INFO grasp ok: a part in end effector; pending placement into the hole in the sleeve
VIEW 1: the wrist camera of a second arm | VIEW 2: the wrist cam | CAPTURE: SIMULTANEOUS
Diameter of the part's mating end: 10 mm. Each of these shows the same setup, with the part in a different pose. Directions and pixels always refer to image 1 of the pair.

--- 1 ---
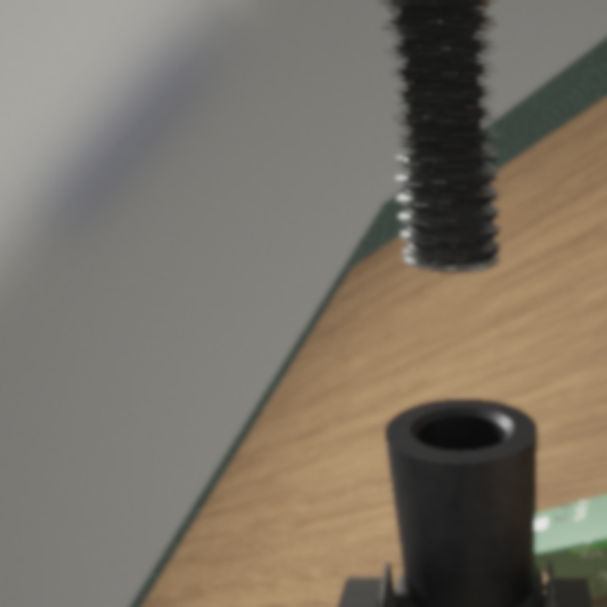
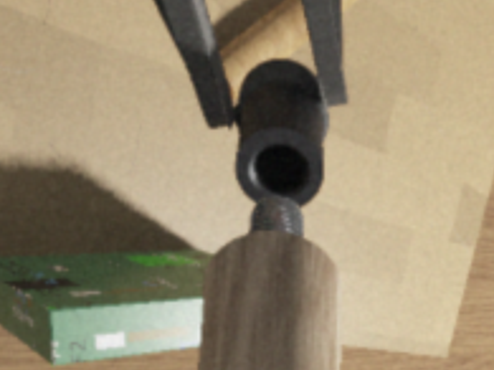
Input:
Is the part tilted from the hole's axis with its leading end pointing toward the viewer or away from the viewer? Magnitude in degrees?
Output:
0°

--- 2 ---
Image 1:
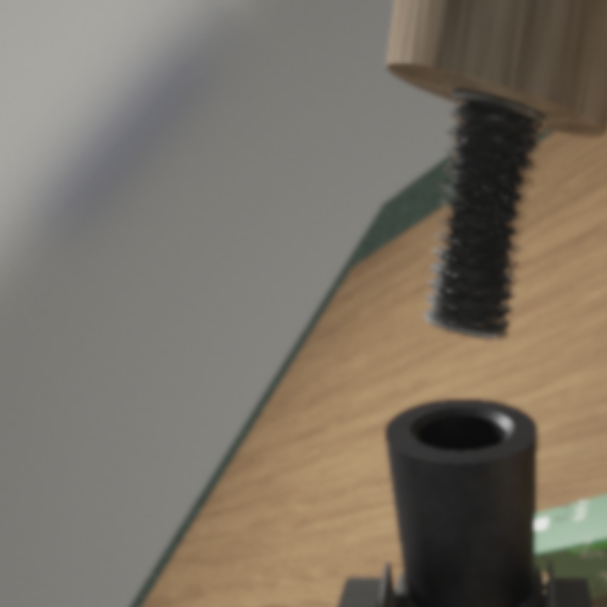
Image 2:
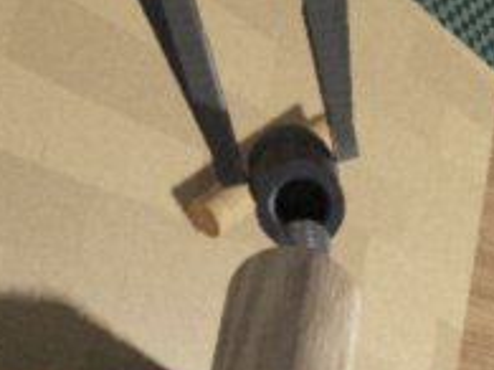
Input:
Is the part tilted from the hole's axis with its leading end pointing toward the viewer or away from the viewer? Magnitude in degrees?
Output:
Toward, 7°

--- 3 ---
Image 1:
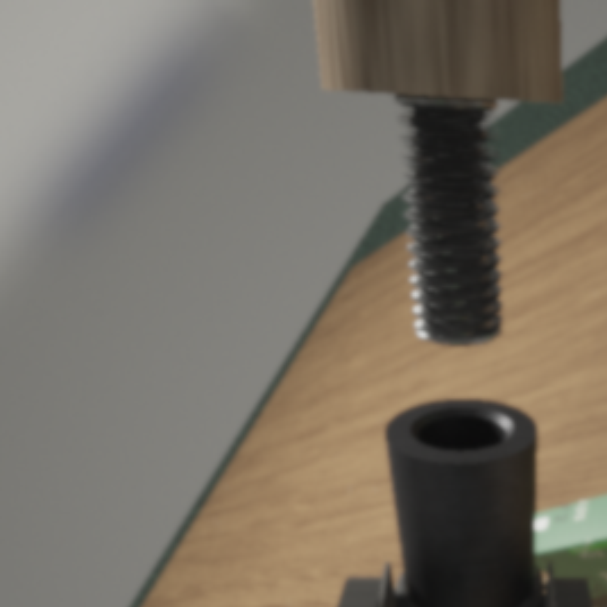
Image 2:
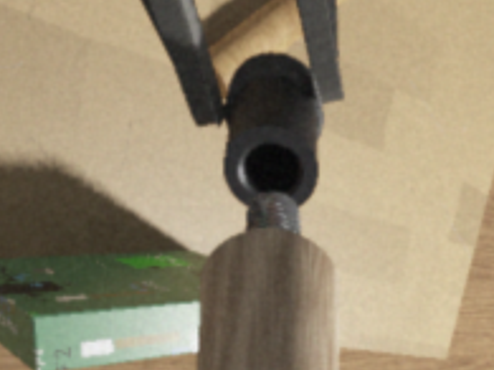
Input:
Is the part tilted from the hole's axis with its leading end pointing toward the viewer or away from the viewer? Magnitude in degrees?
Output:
Toward, 1°
